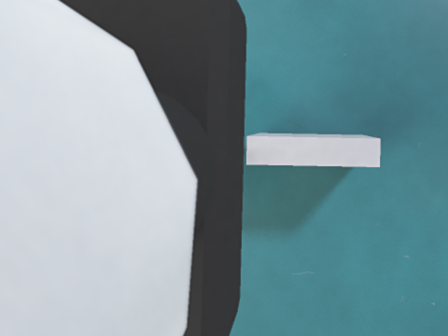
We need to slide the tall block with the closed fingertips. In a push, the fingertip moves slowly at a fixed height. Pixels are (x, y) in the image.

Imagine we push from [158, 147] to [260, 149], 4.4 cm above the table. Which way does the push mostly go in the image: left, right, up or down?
right

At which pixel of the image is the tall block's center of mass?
[312, 147]

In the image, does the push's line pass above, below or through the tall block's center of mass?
Through it

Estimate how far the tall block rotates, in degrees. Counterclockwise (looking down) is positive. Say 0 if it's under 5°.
0
